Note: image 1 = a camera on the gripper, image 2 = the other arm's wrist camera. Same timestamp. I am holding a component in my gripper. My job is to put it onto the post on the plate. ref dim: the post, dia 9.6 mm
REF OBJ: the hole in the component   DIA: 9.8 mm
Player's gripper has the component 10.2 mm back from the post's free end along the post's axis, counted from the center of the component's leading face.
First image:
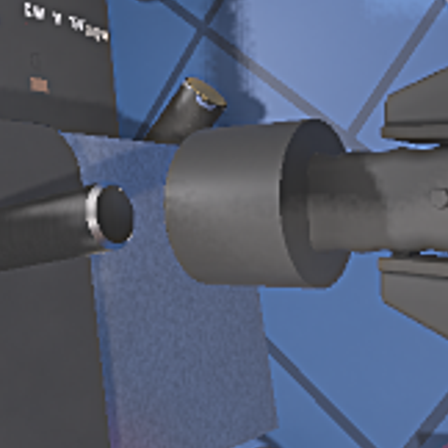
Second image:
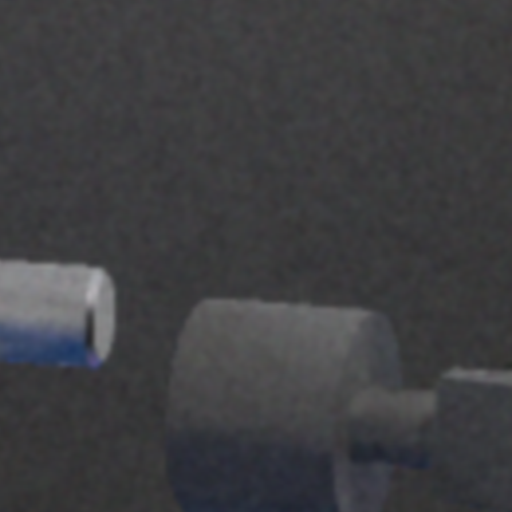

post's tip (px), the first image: [115, 214]
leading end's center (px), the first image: [209, 206]
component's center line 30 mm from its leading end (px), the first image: [423, 199]
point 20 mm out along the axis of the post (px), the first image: [237, 187]
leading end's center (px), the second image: [202, 408]
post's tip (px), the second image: [104, 318]
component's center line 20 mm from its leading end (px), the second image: [398, 426]
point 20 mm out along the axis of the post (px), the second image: [306, 332]
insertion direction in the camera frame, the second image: [-0.98, -0.10, 0.16]
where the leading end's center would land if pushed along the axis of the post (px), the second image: [100, 401]
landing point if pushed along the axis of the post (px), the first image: [152, 218]
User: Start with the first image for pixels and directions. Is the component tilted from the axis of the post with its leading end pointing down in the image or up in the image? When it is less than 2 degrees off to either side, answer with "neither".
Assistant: up
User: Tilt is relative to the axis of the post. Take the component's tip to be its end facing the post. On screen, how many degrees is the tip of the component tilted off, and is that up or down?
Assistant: 8°, up
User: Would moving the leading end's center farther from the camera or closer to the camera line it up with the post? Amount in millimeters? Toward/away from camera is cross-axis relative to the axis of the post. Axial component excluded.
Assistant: closer, 7.8 mm
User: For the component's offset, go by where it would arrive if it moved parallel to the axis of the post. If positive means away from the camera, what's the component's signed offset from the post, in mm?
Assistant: +7.8 mm
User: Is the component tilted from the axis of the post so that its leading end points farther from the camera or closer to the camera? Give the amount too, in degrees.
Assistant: farther, 1 degree
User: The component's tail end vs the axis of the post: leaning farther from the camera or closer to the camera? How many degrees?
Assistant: closer, 1 degree
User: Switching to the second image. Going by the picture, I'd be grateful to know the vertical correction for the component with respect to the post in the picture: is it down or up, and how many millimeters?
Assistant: Up, 8.0 mm
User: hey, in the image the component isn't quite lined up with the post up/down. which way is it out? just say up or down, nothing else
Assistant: down
